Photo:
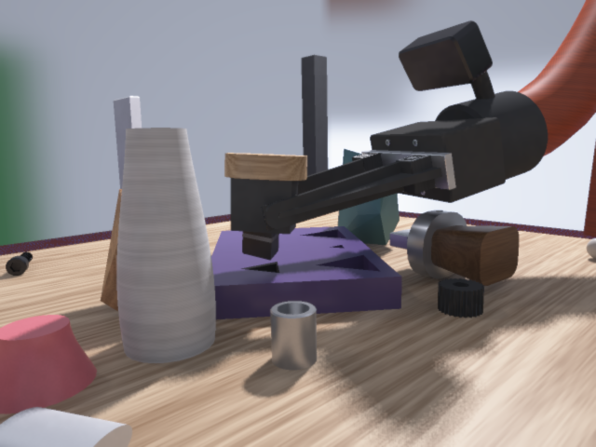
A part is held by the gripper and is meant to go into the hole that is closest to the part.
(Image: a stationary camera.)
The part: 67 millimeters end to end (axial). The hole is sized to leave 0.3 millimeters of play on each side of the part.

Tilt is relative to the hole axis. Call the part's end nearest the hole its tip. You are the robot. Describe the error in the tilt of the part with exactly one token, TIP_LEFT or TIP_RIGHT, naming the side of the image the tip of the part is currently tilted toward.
TIP_LEFT

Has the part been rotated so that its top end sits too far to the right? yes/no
yes
